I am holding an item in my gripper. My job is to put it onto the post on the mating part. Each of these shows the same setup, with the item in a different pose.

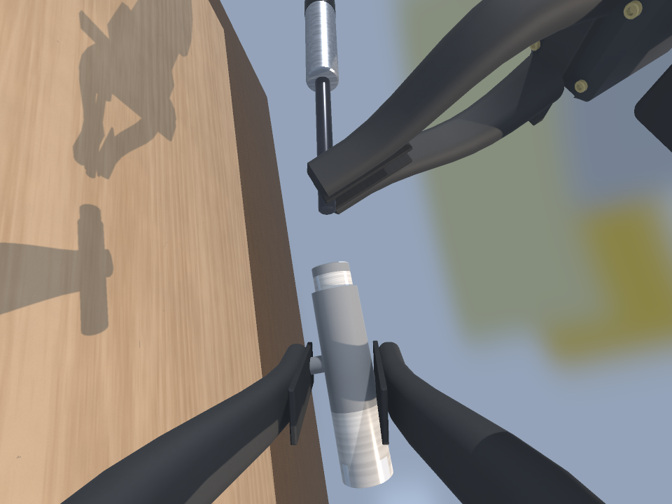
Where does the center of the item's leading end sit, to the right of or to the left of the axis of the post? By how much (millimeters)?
0.3 mm right
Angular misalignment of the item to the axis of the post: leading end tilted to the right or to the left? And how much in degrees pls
8° left
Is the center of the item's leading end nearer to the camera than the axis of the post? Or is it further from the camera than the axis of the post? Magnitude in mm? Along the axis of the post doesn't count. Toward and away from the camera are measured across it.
3.1 mm further
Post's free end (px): (327, 211)
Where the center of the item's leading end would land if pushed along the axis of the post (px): (328, 215)

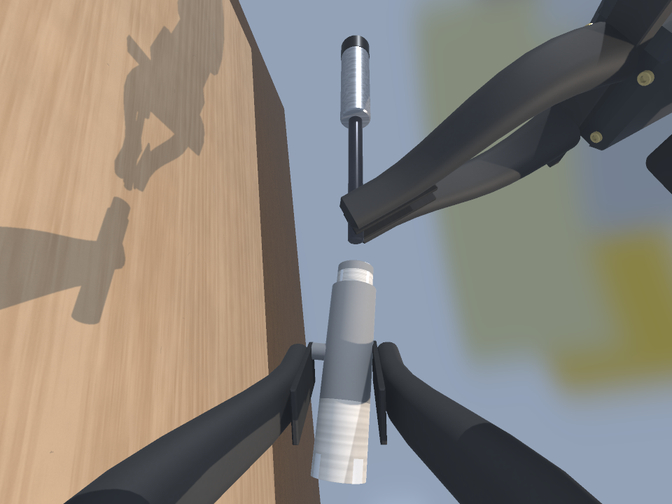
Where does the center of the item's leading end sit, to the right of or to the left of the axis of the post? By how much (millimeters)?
0.0 mm
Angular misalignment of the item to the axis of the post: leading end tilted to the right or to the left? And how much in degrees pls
5° right
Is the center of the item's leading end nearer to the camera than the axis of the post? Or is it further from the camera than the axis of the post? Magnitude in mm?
2.3 mm nearer
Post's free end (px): (355, 241)
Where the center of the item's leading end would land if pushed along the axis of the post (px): (355, 239)

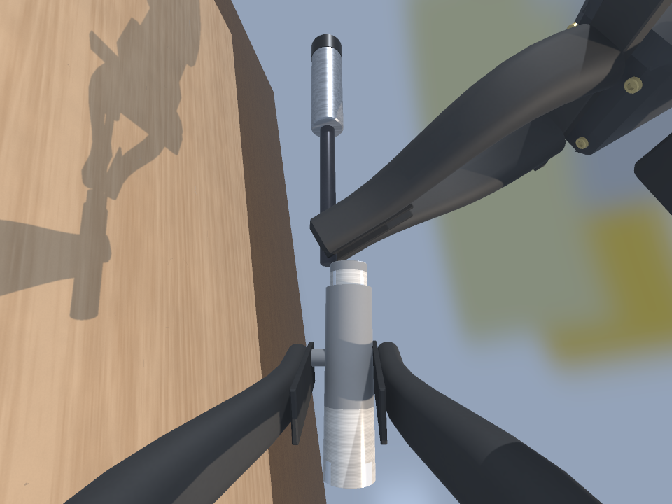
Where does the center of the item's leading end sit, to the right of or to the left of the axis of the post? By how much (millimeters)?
7.7 mm right
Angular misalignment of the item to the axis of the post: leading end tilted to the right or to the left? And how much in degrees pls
1° right
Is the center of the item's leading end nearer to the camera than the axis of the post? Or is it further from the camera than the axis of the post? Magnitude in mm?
5.0 mm nearer
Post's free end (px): (328, 264)
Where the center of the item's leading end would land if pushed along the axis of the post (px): (348, 260)

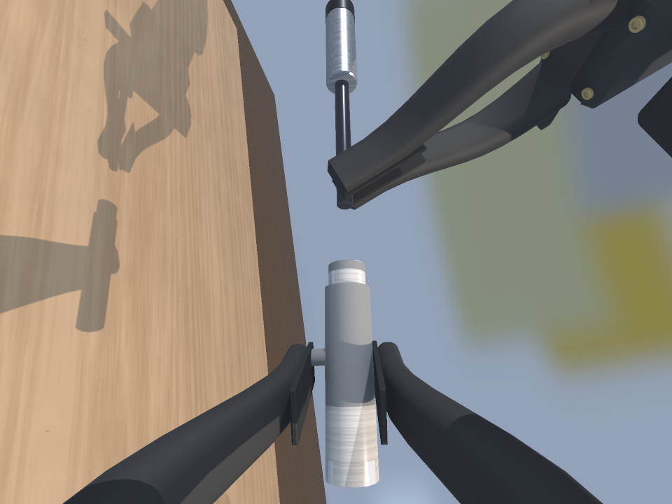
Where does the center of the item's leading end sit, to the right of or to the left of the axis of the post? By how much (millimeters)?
0.0 mm
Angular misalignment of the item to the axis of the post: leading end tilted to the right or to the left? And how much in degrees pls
0°
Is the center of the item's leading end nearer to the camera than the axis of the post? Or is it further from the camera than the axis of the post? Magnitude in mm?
0.0 mm
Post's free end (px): (344, 206)
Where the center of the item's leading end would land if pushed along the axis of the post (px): (344, 206)

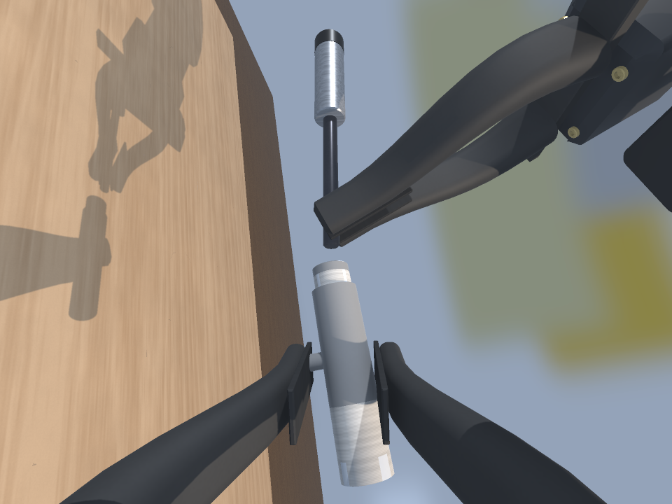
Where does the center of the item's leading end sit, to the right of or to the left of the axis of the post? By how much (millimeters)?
0.6 mm left
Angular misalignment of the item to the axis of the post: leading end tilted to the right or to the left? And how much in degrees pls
9° left
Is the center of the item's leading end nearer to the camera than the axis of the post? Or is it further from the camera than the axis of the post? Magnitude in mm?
3.9 mm nearer
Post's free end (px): (331, 246)
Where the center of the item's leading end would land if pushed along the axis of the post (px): (329, 243)

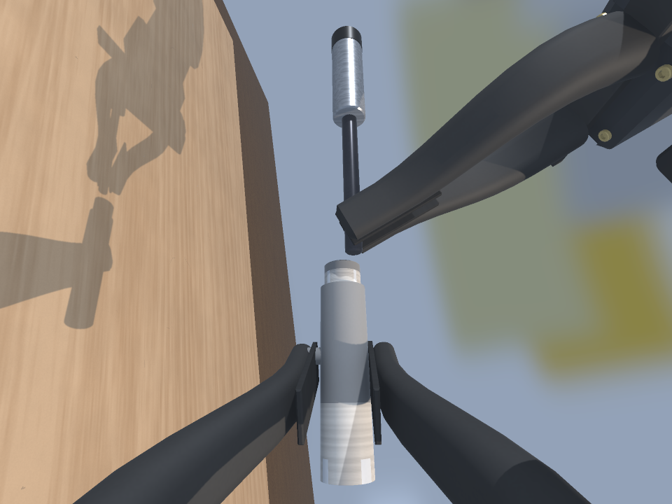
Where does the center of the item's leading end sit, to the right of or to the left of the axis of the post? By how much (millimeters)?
4.7 mm left
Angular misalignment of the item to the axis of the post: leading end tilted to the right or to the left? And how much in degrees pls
0°
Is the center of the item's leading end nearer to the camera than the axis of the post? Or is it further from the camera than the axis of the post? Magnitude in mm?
4.9 mm further
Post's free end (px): (353, 252)
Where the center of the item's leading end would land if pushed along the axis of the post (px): (341, 257)

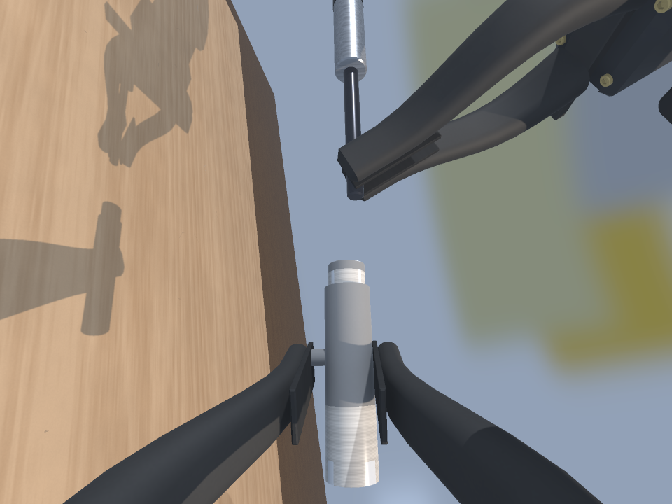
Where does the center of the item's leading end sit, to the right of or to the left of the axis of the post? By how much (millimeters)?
4.5 mm left
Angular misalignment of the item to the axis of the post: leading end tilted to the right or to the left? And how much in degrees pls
0°
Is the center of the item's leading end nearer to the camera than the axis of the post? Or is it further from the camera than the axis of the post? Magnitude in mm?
5.8 mm further
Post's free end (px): (355, 197)
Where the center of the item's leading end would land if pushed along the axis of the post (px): (344, 204)

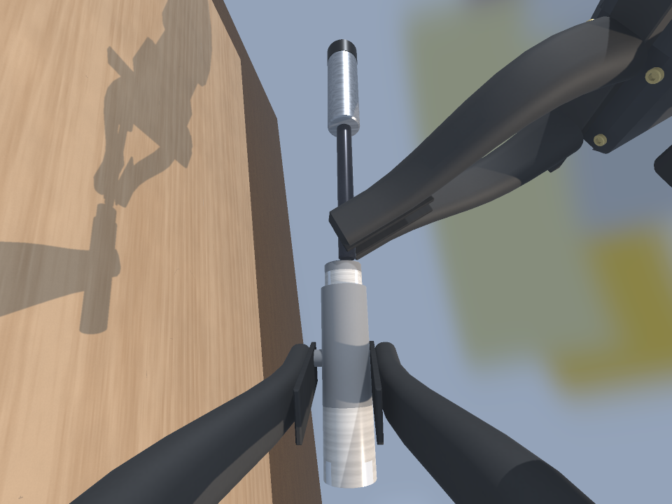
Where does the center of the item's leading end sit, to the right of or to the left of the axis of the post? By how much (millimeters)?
1.7 mm left
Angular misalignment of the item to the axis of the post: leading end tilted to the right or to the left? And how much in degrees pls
1° left
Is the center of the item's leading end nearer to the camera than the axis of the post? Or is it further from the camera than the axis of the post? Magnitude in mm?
0.2 mm further
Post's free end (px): (347, 259)
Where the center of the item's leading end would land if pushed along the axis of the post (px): (342, 259)
